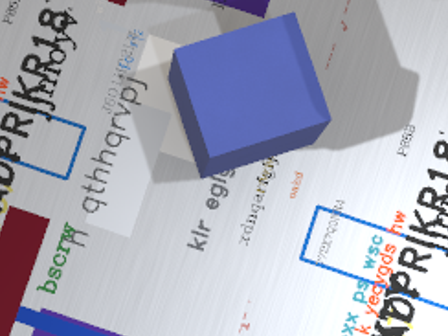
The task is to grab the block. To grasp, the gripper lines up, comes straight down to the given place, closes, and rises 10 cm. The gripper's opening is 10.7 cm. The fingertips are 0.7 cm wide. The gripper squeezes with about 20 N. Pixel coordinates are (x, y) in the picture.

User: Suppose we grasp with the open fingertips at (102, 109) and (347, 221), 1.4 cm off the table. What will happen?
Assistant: It slips out as the fingers close.
